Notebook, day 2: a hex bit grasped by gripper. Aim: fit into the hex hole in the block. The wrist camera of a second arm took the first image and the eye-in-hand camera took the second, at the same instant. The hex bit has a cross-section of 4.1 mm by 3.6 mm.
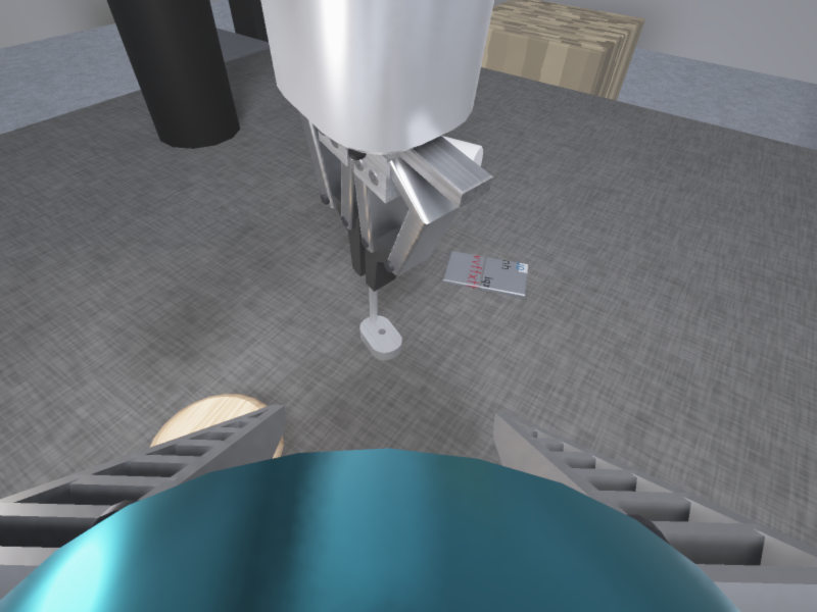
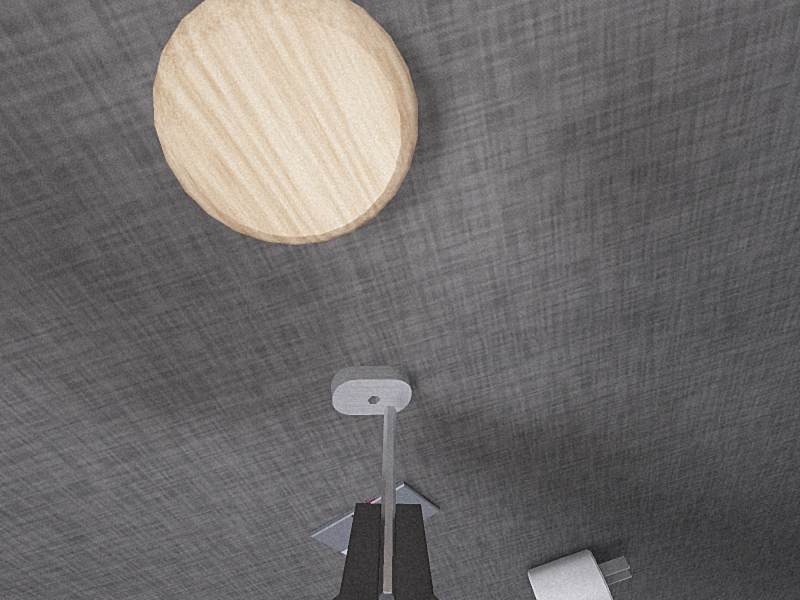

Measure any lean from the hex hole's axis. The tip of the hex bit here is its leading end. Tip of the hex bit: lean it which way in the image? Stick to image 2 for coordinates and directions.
Left
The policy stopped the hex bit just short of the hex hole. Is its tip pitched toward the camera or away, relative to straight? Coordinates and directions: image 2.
Its tip is pitched away from the camera.
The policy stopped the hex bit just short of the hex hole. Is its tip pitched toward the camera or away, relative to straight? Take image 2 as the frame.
Its tip is pitched away from the camera.
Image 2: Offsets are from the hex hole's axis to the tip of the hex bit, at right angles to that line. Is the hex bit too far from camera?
No
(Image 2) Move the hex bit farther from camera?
Yes
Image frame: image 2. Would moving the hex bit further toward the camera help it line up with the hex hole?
No
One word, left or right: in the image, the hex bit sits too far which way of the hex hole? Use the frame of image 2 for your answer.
right
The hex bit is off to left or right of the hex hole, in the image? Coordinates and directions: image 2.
Right
